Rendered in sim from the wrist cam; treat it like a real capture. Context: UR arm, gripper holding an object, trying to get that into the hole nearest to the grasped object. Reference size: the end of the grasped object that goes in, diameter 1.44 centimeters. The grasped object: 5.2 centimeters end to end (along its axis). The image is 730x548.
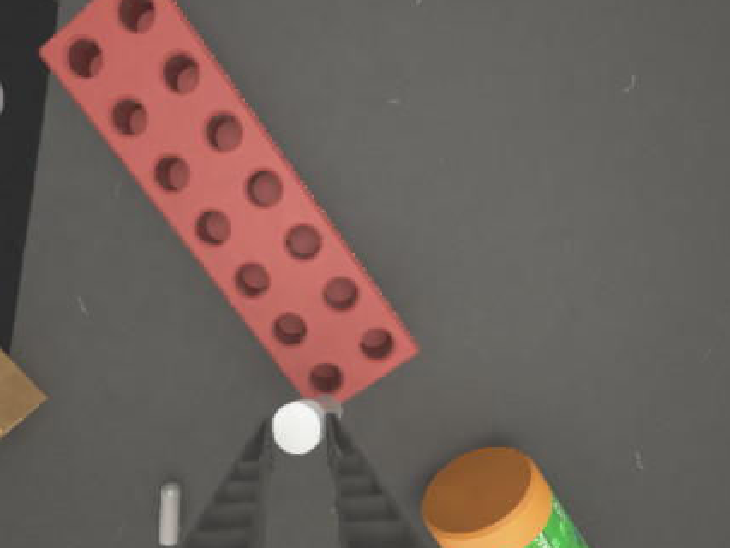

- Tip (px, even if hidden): (326, 410)
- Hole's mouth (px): (325, 379)
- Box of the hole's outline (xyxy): [309, 364, 341, 394]
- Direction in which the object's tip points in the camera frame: [0.25, 0.09, 0.96]
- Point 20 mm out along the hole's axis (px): (325, 395)
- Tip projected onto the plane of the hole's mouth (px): (326, 388)
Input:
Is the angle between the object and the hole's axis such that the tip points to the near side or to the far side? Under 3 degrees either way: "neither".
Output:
Far side
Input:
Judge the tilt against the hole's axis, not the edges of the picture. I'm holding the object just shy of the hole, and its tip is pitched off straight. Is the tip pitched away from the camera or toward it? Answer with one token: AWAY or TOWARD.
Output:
AWAY
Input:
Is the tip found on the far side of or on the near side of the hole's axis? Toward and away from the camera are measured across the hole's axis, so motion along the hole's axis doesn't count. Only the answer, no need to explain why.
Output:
Far side
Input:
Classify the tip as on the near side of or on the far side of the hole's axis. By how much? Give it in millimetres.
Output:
5 mm to the far side
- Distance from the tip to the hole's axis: 5 mm
